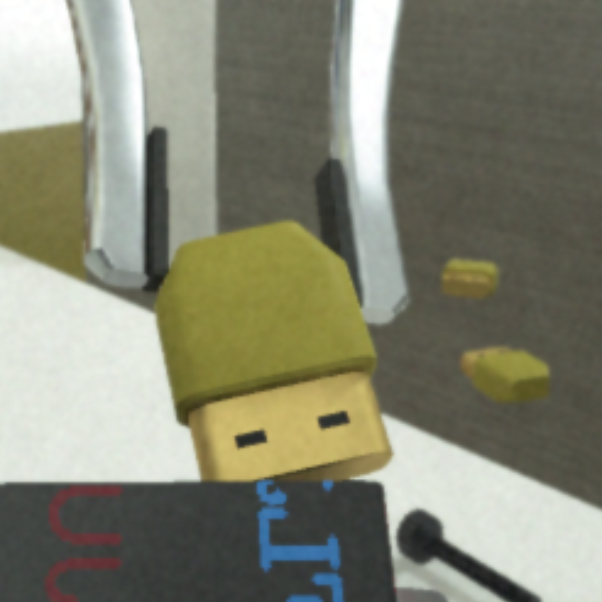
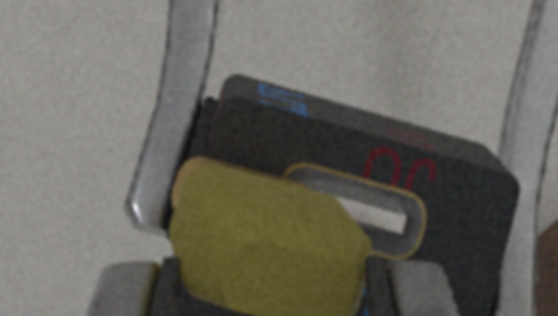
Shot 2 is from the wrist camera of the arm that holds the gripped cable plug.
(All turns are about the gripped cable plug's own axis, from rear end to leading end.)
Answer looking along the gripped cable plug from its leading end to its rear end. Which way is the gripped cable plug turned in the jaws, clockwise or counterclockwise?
Counterclockwise

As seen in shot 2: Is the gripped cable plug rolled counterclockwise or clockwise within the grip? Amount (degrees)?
18° clockwise

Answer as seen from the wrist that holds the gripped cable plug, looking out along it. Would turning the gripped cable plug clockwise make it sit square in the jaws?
No
